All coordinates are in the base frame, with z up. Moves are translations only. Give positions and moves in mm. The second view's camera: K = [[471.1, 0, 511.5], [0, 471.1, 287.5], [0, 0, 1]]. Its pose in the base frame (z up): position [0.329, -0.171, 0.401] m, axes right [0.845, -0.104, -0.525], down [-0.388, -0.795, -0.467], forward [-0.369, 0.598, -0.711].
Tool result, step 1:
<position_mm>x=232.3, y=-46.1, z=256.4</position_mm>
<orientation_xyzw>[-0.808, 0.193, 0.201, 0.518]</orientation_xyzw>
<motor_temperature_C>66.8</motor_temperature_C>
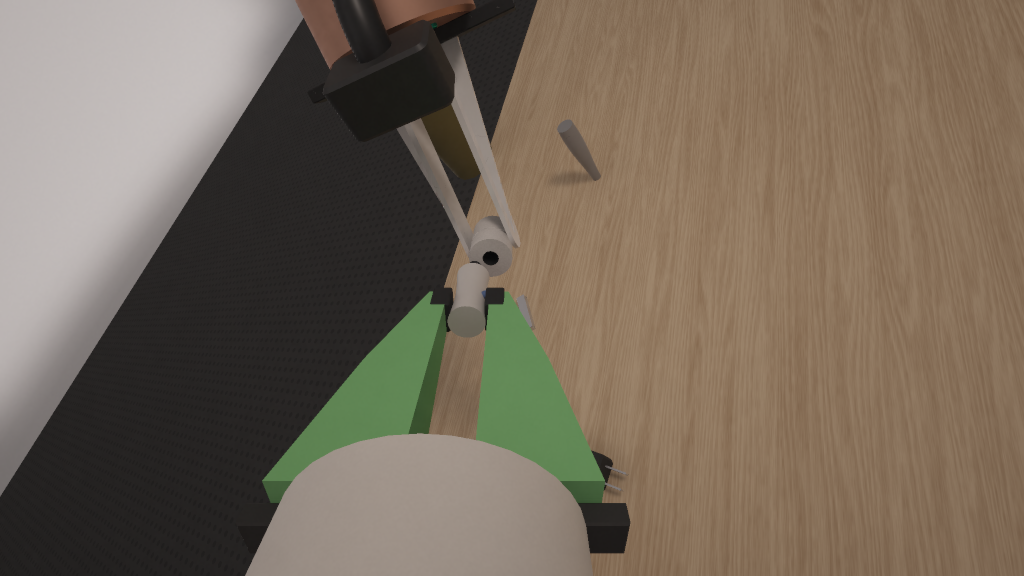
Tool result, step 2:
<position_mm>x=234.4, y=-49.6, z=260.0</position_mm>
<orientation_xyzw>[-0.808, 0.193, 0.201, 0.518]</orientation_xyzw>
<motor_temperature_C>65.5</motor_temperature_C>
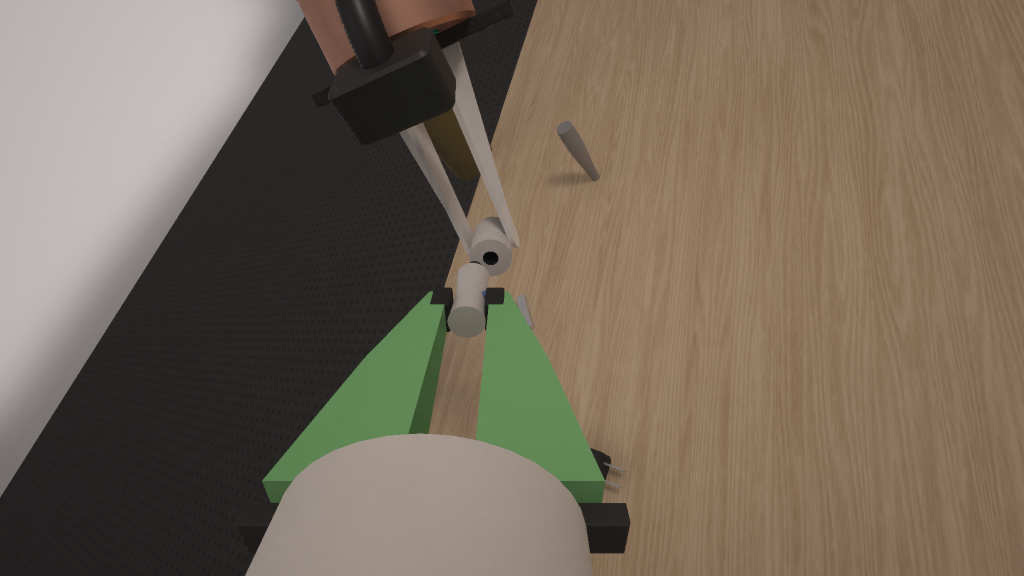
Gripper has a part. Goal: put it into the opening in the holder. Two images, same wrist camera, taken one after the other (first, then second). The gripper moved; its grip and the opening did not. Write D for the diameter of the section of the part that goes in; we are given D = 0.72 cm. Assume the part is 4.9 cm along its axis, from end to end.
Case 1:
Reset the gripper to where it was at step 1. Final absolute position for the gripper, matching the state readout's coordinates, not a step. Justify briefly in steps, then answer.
Now at x=234.4, y=-49.6, z=260.0
Move by x=-2.1, y=3.5, z=-3.6
x: 234.4 - 2.1 = 232.3
y: -49.6 + 3.5 = -46.1
z: 260.0 - 3.6 = 256.4
Final answer: x=232.3, y=-46.1, z=256.4
